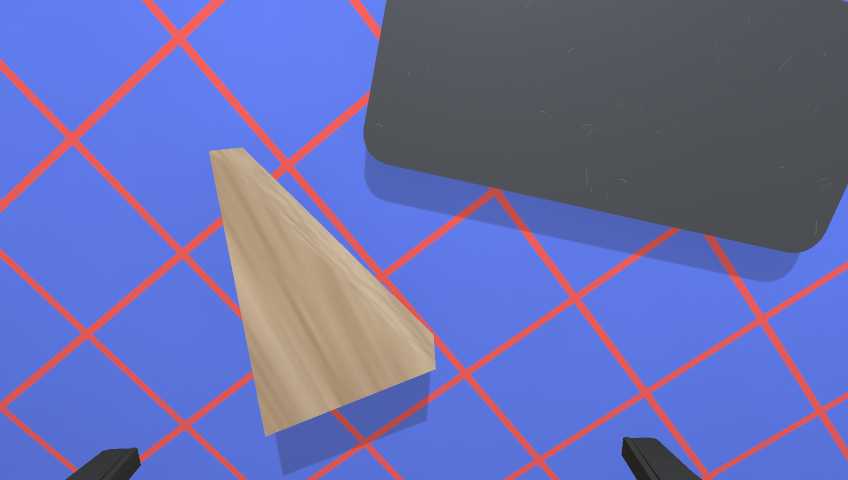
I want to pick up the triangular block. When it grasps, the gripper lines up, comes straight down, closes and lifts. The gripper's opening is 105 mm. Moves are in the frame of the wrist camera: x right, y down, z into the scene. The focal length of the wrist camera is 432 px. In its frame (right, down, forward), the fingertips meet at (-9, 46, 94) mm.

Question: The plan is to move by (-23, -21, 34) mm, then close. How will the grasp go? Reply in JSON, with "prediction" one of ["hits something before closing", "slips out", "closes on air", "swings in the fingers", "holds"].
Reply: {"prediction": "holds"}

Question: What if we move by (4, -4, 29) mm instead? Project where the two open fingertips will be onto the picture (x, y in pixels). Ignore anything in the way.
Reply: (222, 392) and (590, 384)

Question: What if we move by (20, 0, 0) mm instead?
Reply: (233, 455) and (714, 445)

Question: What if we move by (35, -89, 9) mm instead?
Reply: (312, 61) and (752, 53)
